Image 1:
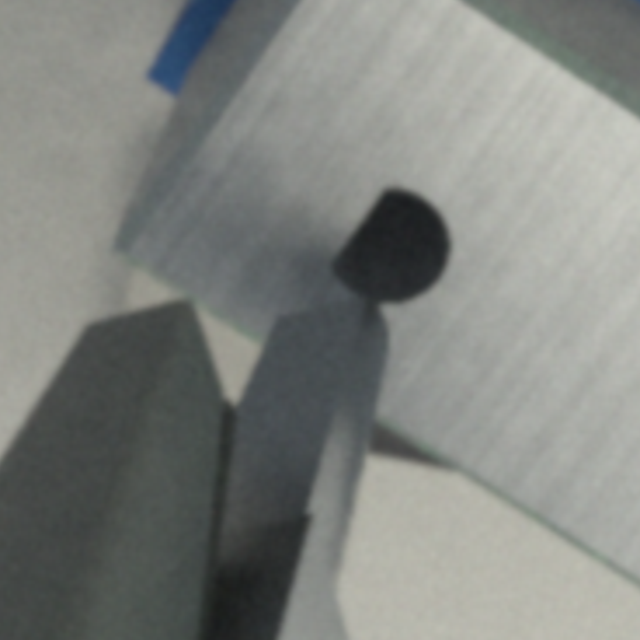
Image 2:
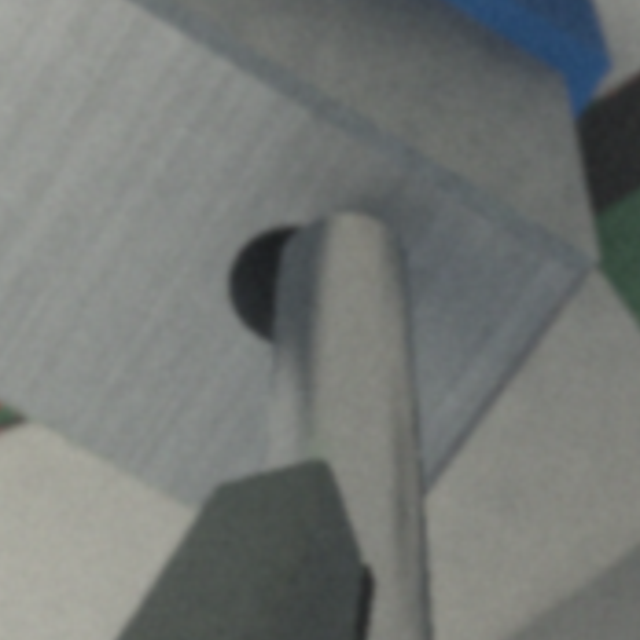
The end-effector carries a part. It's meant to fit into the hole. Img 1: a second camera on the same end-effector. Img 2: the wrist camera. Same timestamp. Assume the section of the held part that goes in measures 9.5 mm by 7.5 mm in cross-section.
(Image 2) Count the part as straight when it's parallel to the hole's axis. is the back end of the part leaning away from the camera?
yes
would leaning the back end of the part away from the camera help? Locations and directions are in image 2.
no
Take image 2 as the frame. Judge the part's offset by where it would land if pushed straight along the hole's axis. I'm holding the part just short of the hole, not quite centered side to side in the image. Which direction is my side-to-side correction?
Leftward.
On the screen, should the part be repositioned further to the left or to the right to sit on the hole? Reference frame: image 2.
It should be repositioned further to the left.
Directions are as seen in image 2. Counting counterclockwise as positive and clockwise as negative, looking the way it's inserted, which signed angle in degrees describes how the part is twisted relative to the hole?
-40°
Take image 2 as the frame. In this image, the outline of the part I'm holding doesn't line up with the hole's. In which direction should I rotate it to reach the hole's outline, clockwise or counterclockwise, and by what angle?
Counterclockwise, 40°.
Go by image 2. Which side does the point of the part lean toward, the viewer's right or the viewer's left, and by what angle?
The viewer's left, 6°
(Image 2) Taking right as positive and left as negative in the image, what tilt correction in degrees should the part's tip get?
6°
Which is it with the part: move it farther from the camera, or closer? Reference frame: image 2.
Move it farther from the camera, 6 mm.
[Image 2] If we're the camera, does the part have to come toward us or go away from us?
away from us
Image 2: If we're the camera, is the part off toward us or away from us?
toward us
